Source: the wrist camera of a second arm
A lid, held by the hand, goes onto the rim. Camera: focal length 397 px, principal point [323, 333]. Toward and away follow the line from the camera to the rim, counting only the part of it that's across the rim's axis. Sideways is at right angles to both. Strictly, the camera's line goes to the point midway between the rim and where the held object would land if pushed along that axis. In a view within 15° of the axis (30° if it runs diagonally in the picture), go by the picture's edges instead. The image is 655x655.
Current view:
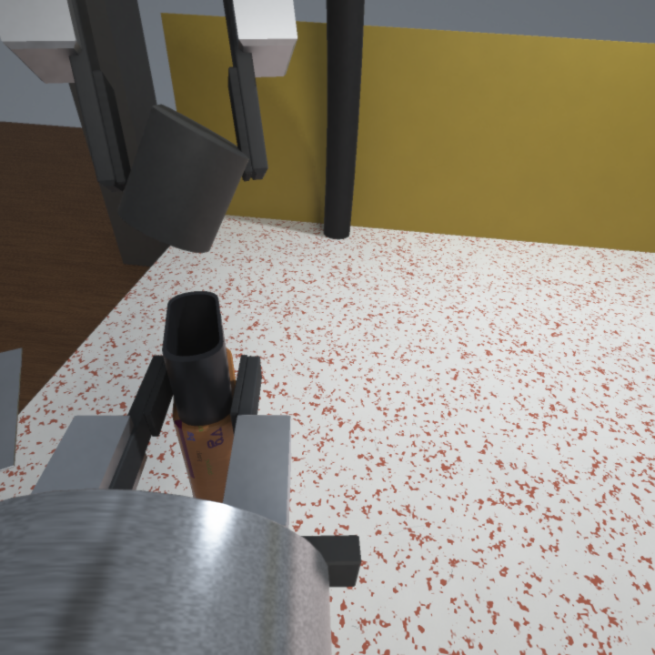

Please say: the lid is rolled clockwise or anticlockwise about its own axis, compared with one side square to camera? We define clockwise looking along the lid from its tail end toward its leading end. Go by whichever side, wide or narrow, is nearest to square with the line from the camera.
anticlockwise
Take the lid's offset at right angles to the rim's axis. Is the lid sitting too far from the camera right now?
Yes
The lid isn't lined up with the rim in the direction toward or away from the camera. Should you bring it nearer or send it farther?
Nearer
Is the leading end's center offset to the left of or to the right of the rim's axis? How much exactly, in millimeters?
1 mm left
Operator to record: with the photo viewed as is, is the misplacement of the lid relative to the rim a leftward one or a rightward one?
Leftward
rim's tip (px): [193, 321]
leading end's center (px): [169, 216]
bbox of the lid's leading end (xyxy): [117, 186, 209, 253]
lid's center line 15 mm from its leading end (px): [189, 164]
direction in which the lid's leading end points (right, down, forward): [-0.48, 0.82, 0.32]
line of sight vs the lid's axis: 76 degrees
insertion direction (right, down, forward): [0.00, 0.85, 0.53]
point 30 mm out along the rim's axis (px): [174, 225]
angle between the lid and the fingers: 37 degrees
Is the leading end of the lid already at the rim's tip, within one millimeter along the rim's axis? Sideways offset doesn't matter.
no
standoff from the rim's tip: 32 mm
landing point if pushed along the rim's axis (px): [189, 317]
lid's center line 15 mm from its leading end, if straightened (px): [157, 157]
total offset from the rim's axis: 3 mm
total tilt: 30 degrees
